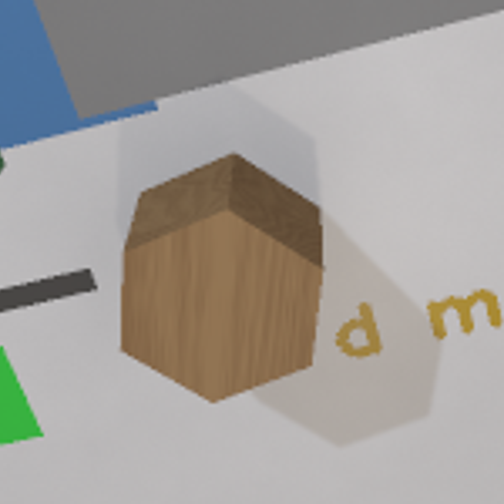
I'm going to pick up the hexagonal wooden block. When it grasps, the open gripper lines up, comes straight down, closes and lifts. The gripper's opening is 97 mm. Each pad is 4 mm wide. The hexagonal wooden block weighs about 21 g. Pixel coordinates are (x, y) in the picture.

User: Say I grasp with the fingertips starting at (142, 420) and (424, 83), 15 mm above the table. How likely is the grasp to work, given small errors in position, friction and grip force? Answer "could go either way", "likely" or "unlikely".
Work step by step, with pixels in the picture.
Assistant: Way in: clear.
The fingers overlap it by 12 mm from their tips.
Width at the pads: 38 mm
Once gripped, the pads press on it head-on.
Weight: about 21 g
Center of mass: (223, 276), 6 mm horizontally from the middle of where it's gripped
The pads can hold that.
Answer: likely
